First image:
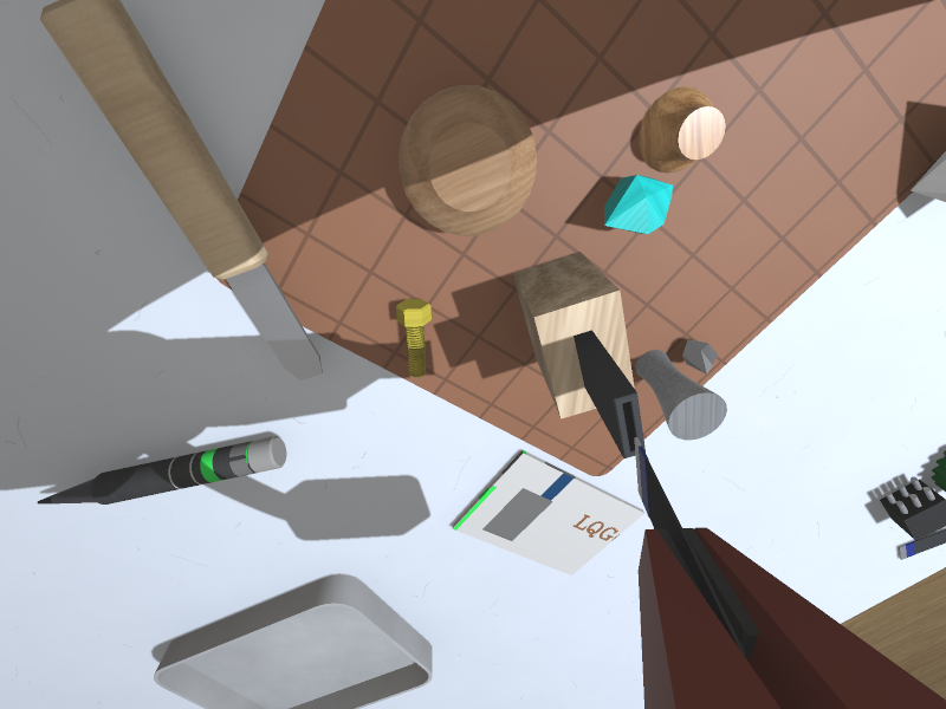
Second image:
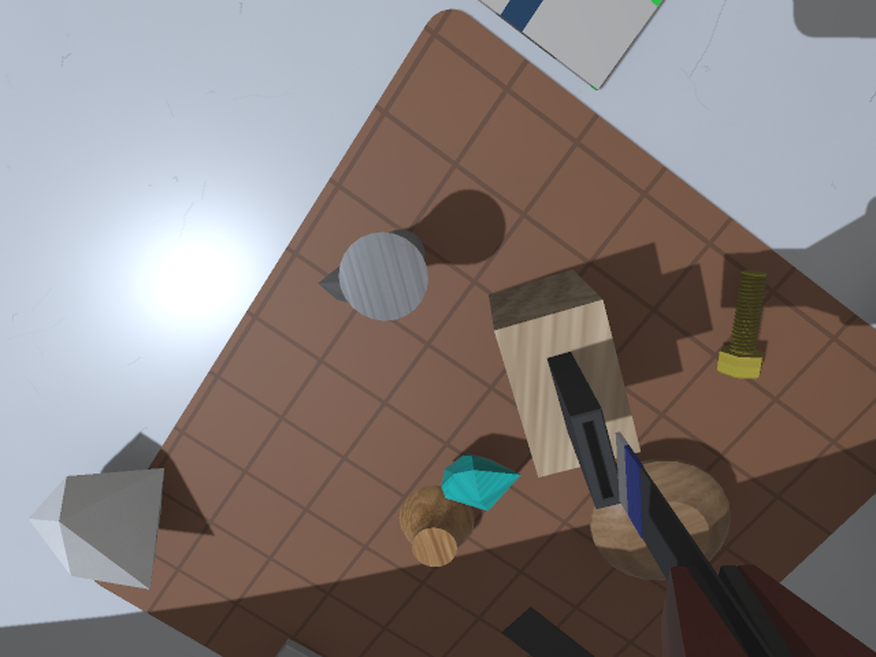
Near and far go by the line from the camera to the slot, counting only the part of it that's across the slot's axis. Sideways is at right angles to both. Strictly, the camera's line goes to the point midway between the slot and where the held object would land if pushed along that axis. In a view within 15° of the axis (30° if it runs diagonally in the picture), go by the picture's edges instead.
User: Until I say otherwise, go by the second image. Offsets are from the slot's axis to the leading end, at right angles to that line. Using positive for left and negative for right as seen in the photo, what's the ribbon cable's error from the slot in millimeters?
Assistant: -3.1 mm

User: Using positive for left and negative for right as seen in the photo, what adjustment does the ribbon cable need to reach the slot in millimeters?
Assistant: +3.1 mm

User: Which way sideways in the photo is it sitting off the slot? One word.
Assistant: right

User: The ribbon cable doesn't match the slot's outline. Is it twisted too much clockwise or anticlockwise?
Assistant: clockwise

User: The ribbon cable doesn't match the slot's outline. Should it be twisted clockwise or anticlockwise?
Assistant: anticlockwise

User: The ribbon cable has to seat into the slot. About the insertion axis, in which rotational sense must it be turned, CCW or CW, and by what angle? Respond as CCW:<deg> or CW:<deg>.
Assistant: CCW:7

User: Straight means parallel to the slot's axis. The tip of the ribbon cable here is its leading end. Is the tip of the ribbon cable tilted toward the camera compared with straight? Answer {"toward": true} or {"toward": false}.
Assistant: {"toward": true}

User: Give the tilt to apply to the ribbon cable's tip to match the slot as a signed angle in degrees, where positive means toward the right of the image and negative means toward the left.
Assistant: +5°

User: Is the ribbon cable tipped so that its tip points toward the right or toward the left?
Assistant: Its tip points toward the left.

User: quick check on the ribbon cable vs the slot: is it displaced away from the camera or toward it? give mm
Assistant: toward the camera, 3.1 mm

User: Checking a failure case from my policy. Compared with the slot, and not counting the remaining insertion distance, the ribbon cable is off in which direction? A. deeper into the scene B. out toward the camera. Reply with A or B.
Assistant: B

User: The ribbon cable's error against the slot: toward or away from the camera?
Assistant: Toward

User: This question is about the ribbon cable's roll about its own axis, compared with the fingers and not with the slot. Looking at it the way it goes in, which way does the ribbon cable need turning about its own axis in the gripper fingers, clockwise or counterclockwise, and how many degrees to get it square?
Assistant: 9° clockwise

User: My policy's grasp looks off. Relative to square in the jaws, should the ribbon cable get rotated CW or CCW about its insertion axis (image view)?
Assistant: CW

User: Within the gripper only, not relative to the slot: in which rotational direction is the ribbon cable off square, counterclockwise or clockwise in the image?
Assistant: Counterclockwise
